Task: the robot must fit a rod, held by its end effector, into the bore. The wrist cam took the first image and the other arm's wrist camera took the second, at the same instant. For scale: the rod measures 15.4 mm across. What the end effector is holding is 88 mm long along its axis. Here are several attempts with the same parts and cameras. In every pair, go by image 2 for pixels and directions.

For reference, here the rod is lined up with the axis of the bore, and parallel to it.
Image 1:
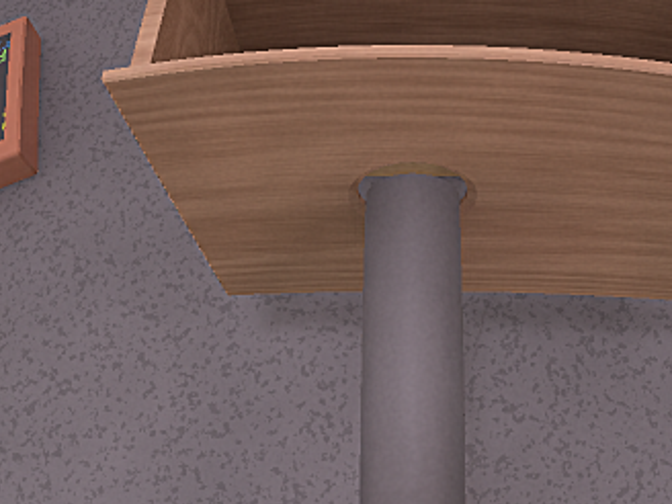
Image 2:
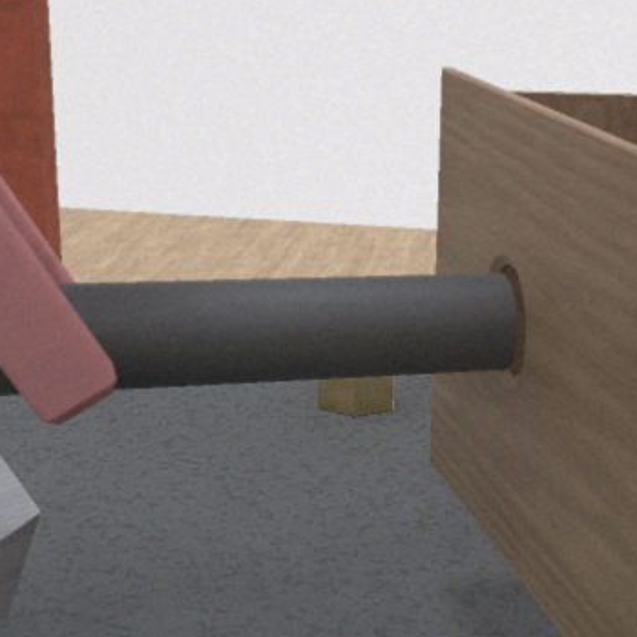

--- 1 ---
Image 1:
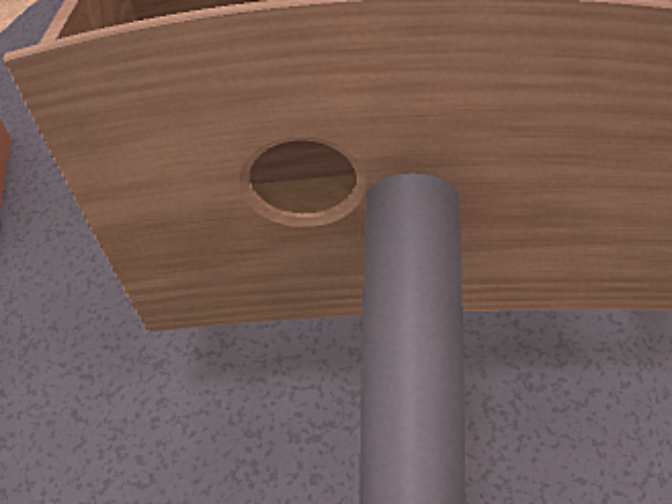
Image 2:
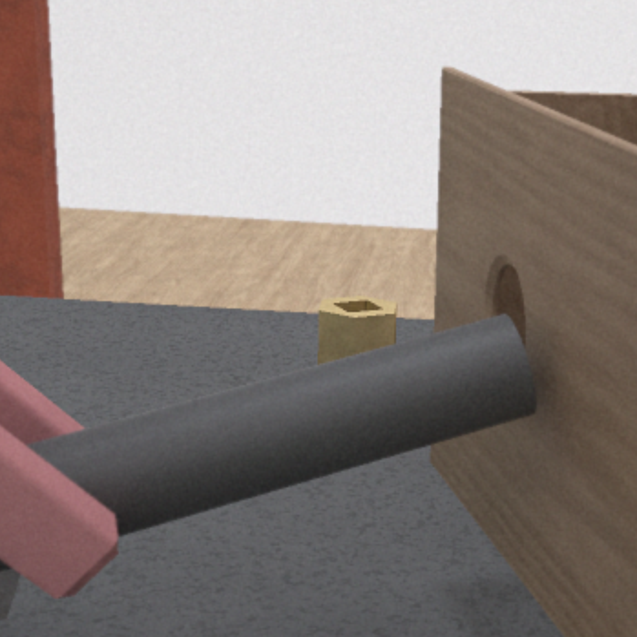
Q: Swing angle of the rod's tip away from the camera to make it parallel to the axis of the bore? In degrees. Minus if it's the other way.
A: 6
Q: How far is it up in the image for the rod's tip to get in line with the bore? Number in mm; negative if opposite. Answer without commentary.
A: 6.7
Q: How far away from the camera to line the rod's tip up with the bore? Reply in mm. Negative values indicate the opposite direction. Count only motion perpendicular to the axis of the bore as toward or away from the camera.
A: 17.0
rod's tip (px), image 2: x=518, y=364
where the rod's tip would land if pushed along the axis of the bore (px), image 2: x=541, y=363
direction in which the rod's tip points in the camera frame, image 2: [0.92, -0.28, 0.28]
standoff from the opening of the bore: 3.6 mm

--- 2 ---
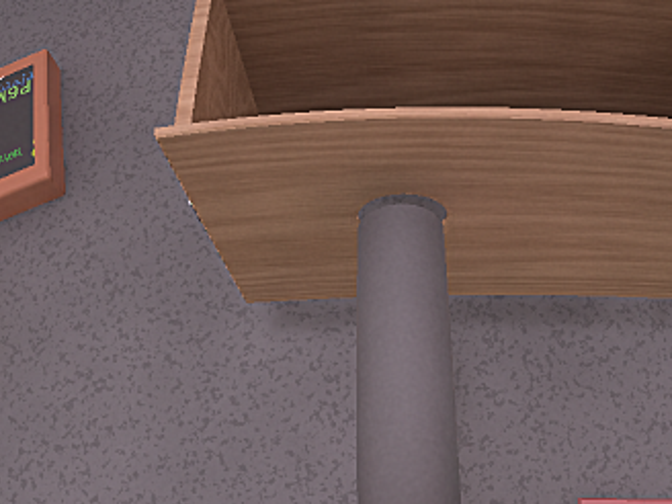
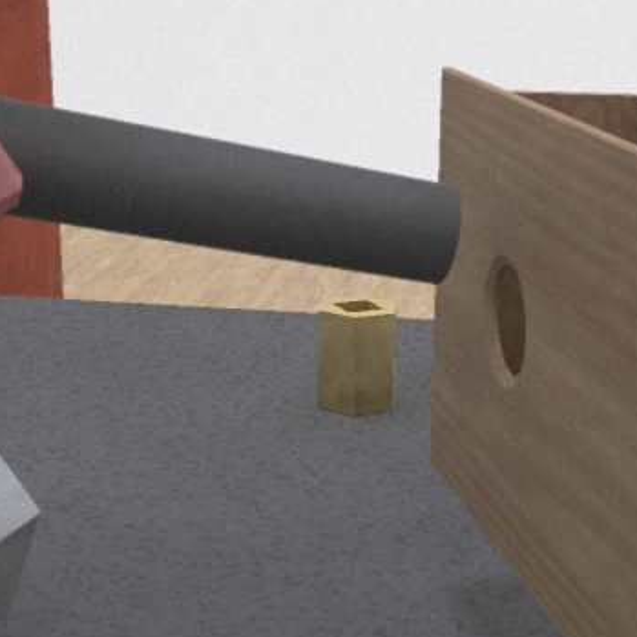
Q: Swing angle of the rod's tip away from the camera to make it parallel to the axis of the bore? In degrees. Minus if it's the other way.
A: -3
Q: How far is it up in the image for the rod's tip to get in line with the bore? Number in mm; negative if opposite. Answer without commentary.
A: -13.6
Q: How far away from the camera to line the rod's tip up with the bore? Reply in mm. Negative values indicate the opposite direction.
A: 3.1
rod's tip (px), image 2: x=443, y=234
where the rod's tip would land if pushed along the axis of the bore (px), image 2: x=507, y=234
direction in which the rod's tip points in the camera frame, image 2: [0.88, 0.12, 0.46]
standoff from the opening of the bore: 10.2 mm
